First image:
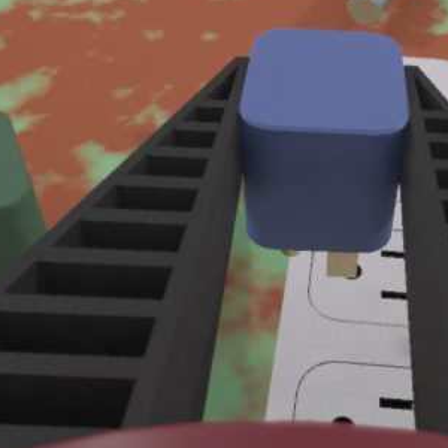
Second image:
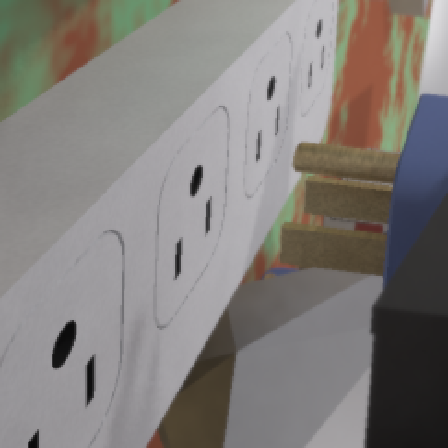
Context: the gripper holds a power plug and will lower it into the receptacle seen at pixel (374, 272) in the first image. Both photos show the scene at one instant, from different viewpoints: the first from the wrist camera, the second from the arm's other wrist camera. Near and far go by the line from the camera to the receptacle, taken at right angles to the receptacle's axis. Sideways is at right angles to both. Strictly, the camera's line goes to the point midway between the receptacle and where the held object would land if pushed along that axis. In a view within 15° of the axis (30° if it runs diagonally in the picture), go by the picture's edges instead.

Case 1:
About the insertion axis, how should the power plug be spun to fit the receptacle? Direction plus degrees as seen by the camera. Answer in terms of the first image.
CW 3°
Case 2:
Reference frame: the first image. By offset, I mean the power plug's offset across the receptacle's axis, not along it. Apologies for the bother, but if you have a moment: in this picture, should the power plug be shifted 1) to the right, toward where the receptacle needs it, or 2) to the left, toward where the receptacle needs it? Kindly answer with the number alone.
1
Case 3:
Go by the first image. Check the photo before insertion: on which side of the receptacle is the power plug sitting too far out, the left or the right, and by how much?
The left, 13.7 mm
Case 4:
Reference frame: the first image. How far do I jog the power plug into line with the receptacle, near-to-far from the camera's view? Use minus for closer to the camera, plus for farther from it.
+12.1 mm
